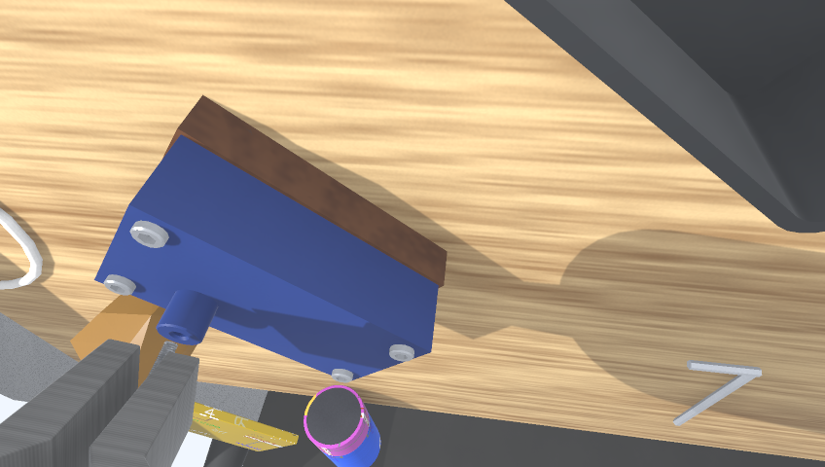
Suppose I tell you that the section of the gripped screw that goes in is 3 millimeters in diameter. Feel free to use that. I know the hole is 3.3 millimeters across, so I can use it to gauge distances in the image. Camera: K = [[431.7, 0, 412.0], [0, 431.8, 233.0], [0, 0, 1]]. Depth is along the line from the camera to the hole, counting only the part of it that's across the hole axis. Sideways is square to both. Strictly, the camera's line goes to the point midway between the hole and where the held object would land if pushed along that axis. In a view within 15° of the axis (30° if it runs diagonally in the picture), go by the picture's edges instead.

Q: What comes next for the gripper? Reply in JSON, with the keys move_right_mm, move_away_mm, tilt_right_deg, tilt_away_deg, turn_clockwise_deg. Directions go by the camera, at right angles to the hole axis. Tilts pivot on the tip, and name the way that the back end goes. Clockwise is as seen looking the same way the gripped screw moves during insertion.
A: {"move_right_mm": 0.6, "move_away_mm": 2.2, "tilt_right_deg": -1, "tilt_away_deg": -3, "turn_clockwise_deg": 0}
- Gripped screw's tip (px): (171, 343)
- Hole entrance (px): (178, 335)
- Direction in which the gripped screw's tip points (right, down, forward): [0.14, -0.80, 0.58]
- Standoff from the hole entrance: 2.9 mm
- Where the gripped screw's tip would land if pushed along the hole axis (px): (177, 332)
